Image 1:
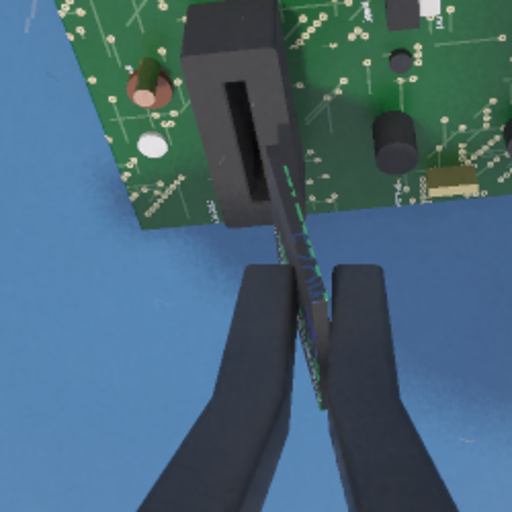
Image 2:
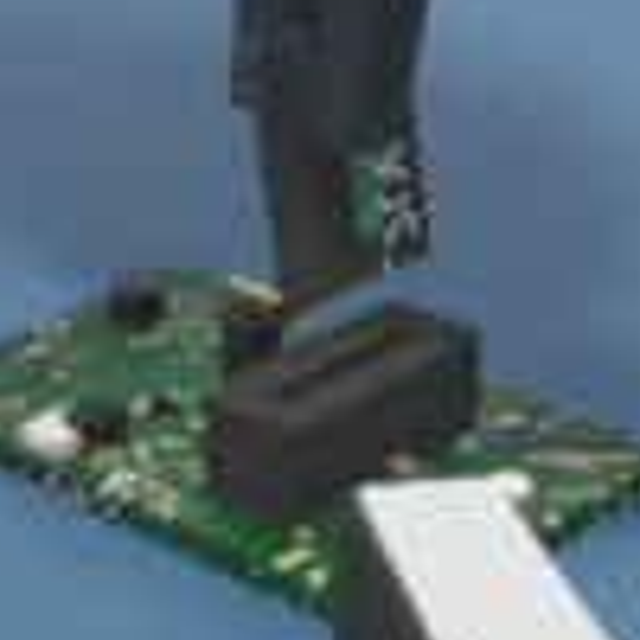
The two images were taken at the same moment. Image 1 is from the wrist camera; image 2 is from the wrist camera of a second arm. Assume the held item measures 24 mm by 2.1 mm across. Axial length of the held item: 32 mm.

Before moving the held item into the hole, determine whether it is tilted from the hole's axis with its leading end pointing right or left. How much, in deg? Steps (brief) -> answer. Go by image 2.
Leading end at (356, 284)
10 mm back along its center line: (346, 204)
If it were straight, that would be at (360, 207)
The difference has a component of 14.2 px left
At about 8.5 px/mm, that's 14.2 / 8.5 = 1.7 mm
Its rear end leans asin(1.7 / 10) = 10° that way, so its leading end points right
Answer: 10 degrees right

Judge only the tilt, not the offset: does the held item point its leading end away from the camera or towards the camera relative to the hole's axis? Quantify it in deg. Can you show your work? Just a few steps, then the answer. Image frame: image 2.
Leading end at (356, 284)
10 mm back along its center line: (346, 204)
If it were straight, that would be at (360, 207)
The difference has a component of 3.8 px away from the camera
At about 3.32 px/mm, that's 3.8 / 3.32 = 1.1 mm
Its rear end leans asin(1.1 / 10) = 6° that way, so its leading end points towards the camera
Answer: 6 degrees towards

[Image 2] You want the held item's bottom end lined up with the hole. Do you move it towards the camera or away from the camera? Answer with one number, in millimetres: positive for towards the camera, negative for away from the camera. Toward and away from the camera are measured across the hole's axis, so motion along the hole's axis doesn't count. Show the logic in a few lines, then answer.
Image 2: leading end at (356, 284), hole at (344, 362)
Image 1: leading end at (278, 203), hole at (248, 146)
Let g be the gap along the axis, d the offset away from image 2's camera, and s the offset to the right in image 2
s ≈ 1.0 mm
In image 2 it looks 9.3 mm out along the axis: 0.9 g + 0.44 d = 9.3
In image 1 it looks 5.1 mm across the axis (right is positive): 0.77 d - 0.64 s = 5.1
Solving: g = 6.7 mm, d = 7.5 mm
Answer: 7.5

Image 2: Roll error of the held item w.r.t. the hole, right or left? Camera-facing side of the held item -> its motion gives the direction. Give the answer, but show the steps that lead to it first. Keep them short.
Across its leading end, its midline runs from (286, 316) to (425, 254)
Matched to the hole, that would run from (291, 317) to (419, 253)
So it's rolled about 4° left
Answer: left

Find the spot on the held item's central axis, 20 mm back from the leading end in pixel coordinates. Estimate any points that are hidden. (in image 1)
(304, 294)

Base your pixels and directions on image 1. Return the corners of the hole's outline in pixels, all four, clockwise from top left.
(223, 84), (244, 82), (270, 201), (252, 203)

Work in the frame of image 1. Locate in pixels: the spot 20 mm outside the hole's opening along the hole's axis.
(244, 238)

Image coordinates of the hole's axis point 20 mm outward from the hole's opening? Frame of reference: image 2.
(351, 206)

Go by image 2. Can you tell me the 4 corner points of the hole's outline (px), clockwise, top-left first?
(265, 392), (400, 325), (421, 333), (285, 401)

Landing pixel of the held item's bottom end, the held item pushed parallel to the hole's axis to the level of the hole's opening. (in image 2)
(354, 335)

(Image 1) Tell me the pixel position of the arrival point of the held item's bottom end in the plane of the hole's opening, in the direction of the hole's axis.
(278, 174)

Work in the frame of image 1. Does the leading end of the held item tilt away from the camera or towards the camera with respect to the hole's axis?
away

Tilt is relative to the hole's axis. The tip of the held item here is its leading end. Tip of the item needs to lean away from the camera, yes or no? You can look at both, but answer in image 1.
No
